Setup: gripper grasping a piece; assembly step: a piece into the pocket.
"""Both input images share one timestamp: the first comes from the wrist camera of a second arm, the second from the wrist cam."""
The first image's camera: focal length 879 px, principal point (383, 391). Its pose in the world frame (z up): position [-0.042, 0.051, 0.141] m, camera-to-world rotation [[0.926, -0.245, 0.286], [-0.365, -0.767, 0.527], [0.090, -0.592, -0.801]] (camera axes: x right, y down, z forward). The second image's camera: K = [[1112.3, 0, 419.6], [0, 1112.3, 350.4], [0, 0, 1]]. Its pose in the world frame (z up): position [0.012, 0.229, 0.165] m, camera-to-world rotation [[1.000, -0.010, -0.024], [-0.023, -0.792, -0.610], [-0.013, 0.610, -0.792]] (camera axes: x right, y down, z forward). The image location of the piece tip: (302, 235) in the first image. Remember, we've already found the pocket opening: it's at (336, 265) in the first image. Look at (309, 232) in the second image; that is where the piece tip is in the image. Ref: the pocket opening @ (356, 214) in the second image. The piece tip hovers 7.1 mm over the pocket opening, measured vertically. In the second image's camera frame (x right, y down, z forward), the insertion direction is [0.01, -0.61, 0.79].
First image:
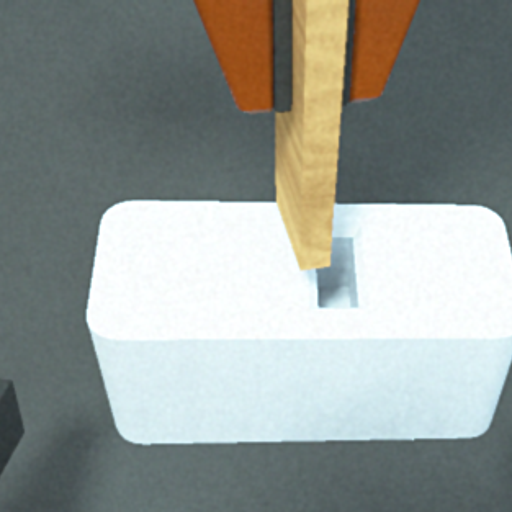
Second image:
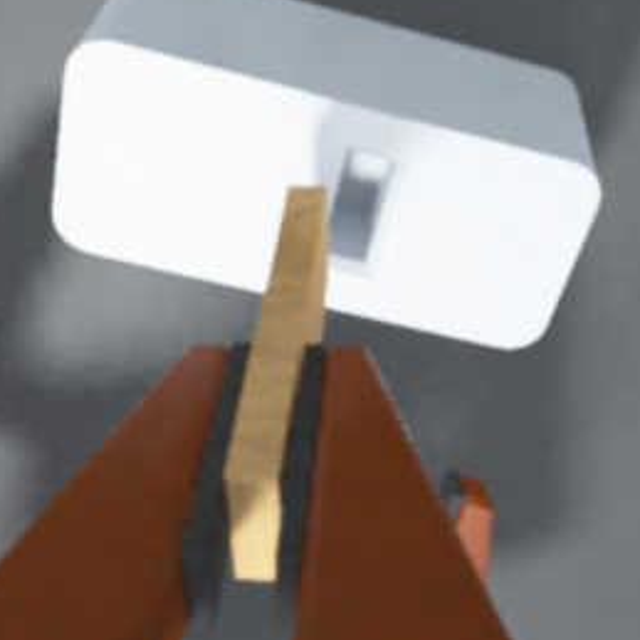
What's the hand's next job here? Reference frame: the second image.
Swing the piece's tail end 3° closer to the camera, pivoting on its leading end. Turn it 14° clockwise, as seen from its tail end. Move the piece 6.0 mm right. Then slide it straight in.
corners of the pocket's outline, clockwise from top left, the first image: (314, 230), (353, 231), (359, 302), (318, 302)
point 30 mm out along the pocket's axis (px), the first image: (346, 119)
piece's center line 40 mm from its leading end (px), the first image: (308, 17)
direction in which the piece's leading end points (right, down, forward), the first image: [-0.10, 0.54, 0.83]
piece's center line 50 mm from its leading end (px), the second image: (257, 525)
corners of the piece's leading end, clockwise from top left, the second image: (287, 183), (326, 184), (329, 278), (292, 277)
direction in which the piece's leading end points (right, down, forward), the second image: [0.03, -0.65, 0.76]
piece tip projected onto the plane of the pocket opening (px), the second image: (314, 205)
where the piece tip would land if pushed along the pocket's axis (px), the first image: (301, 266)
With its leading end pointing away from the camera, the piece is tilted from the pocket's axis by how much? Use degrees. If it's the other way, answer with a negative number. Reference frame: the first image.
3
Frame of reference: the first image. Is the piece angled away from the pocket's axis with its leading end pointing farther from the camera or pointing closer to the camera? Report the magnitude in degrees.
farther, 3°
